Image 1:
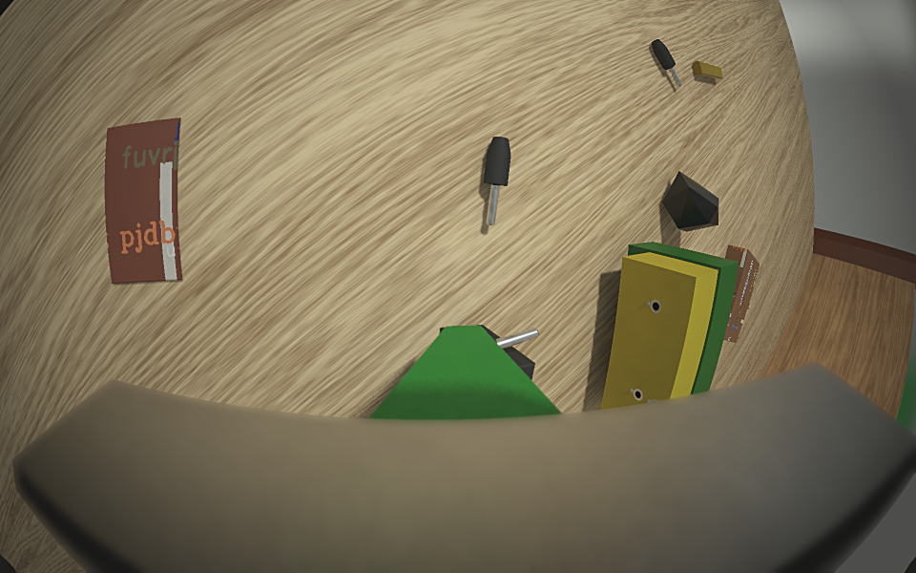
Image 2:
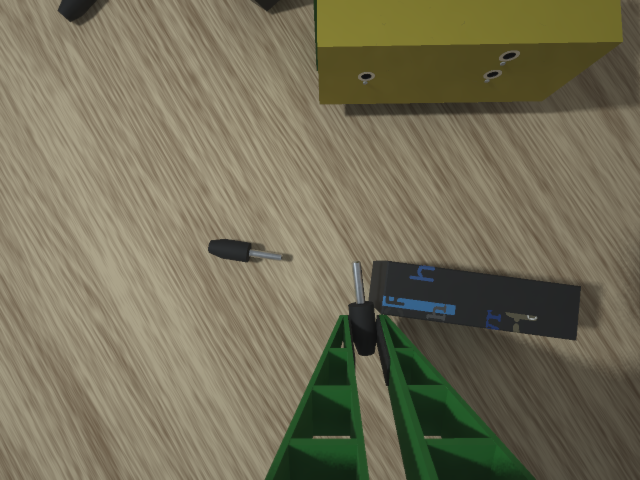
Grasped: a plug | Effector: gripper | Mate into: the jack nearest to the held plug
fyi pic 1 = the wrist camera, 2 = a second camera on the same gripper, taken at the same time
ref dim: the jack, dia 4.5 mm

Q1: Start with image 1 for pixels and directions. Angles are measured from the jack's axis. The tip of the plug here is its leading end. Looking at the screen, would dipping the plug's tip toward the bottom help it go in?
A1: Yes

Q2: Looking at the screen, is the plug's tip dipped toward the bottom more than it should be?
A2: No

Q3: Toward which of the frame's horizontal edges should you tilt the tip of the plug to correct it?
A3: Toward the bottom edge

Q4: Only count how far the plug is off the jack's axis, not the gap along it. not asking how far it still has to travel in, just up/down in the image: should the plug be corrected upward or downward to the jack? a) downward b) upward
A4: a

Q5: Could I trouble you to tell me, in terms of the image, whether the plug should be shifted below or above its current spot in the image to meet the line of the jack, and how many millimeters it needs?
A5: Below, 4.7 mm

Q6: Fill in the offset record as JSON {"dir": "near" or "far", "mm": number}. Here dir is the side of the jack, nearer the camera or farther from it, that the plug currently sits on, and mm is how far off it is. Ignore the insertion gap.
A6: {"dir": "near", "mm": 3.1}

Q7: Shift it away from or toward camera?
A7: Away

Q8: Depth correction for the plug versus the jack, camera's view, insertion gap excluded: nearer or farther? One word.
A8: farther

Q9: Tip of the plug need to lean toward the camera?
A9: No
